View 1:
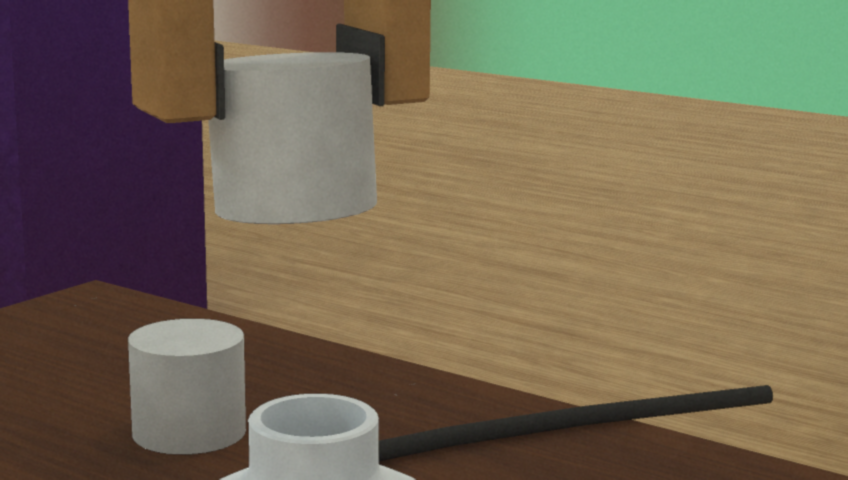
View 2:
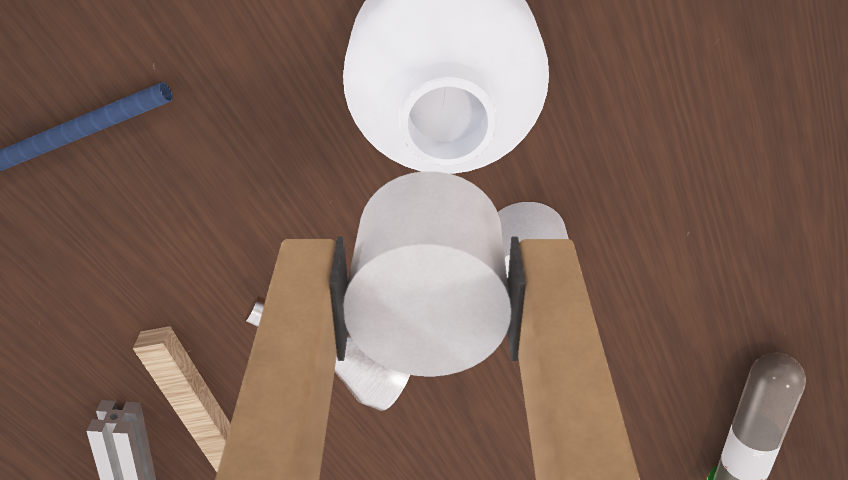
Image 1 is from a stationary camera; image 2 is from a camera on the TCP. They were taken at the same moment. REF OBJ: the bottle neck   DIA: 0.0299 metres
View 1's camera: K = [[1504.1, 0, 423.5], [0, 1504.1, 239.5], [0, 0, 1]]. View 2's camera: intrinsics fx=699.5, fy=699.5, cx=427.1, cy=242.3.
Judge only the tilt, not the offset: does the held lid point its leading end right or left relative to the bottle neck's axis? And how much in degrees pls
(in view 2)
right, 1 degree
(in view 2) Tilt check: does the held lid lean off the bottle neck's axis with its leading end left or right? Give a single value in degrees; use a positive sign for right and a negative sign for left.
1
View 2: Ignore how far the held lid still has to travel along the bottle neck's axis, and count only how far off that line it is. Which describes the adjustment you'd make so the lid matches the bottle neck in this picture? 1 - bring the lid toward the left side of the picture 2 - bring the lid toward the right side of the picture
2
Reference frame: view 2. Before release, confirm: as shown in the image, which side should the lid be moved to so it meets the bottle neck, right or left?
Right
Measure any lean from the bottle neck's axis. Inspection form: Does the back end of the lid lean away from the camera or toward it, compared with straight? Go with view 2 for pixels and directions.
The back end leans 4° toward the camera.
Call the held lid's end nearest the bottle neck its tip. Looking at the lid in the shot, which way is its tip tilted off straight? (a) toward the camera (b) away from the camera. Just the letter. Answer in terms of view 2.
b
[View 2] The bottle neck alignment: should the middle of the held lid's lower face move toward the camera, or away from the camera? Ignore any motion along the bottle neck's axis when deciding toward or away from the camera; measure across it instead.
toward
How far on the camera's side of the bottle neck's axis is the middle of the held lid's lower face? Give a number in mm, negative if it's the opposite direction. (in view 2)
-4.0
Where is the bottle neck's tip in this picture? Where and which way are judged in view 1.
(313, 416)
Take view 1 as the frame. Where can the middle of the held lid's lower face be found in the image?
(296, 207)
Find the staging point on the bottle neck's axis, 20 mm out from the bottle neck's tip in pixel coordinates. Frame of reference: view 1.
(312, 333)
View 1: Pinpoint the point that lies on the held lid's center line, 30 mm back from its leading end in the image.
(287, 69)
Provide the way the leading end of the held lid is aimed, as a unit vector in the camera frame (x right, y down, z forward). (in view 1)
[0.04, 0.97, 0.22]
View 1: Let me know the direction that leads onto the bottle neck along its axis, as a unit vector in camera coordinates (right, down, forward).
[-0.01, 0.96, 0.26]
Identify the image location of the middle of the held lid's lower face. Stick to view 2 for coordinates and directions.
(430, 234)
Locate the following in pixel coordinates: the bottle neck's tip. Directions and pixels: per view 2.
(447, 124)
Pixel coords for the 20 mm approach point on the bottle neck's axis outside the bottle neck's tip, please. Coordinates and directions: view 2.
(449, 157)
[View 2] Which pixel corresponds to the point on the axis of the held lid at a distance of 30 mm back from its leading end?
(427, 309)
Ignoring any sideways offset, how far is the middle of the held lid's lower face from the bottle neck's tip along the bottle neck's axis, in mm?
51.1 mm
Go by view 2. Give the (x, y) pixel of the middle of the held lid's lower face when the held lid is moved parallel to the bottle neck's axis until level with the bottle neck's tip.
(429, 136)
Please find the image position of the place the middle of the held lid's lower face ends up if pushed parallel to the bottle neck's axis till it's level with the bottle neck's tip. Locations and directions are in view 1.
(299, 426)
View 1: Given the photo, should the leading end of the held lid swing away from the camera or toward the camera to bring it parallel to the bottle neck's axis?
away
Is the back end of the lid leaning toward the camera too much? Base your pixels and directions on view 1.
No
